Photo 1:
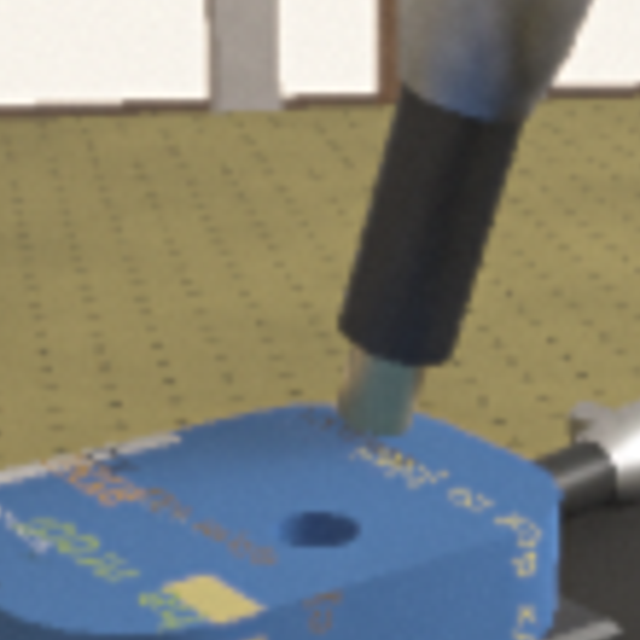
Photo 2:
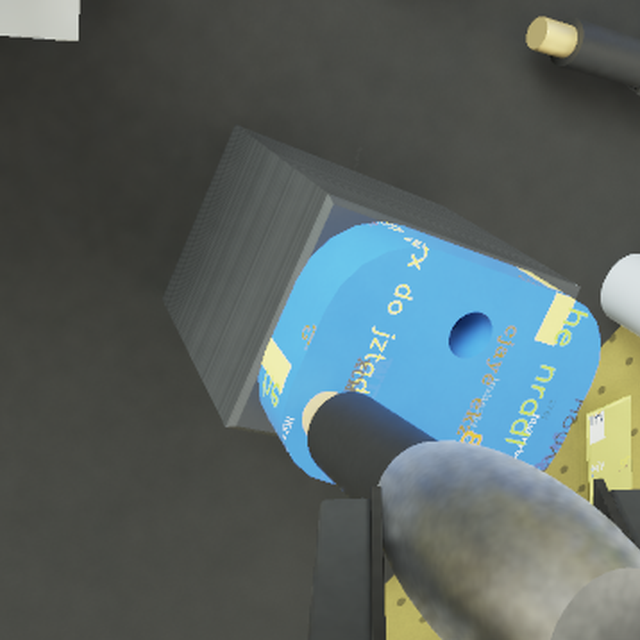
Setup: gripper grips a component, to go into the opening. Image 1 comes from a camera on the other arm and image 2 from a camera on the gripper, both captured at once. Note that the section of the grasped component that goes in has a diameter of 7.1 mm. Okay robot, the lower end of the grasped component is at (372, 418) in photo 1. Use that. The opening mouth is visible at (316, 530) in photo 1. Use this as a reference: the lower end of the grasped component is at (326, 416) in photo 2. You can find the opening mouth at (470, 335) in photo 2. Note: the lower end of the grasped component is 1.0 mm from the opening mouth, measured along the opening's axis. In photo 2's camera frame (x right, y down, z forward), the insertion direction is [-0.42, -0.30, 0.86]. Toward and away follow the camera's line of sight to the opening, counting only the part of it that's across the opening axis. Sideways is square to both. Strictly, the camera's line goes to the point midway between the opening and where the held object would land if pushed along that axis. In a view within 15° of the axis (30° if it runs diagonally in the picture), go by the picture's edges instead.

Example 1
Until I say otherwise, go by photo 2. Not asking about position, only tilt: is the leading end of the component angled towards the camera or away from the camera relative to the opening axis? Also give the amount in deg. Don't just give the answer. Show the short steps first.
If it were straight, the component would be seen about 39° from end-on
It's seen about 25° from end-on
Its tail end leans 39 - 25 = 14° towards the camera, so its leading end points away from the camera
Answer: 14° away
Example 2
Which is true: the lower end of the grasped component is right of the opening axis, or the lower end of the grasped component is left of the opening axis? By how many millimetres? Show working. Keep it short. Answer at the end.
Leading end at (326, 416), opening at (470, 335)
Gap along the axis ≈ 1.0 mm
Pushed straight in, it lands at (323, 412)
Its miss has a component of 159.7 px left
Scale that way ≈ 7.18 px/mm
Offset = 159.7 / 7.18 = 22.2 mm
Answer: 22.2 mm left
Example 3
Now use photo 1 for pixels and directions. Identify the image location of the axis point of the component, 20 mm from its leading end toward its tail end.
(431, 211)
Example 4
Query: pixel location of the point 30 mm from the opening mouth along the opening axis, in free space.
(310, 150)
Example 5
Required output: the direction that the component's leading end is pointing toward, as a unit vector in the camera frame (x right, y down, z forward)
[-0.26, 0.80, 0.53]
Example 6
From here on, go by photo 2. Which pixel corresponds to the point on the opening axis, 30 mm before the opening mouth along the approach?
(610, 450)
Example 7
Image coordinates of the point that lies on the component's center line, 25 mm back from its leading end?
(404, 479)
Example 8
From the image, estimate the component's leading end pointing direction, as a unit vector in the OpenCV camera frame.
[-0.38, -0.03, 0.92]
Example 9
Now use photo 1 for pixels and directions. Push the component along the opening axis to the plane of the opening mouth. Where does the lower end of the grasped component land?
(372, 428)
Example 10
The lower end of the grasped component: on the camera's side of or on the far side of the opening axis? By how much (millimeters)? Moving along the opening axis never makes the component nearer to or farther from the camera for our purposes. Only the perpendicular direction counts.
23.4 mm to the far side
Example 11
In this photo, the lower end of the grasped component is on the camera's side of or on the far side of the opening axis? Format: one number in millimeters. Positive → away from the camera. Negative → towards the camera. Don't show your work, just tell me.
23.4
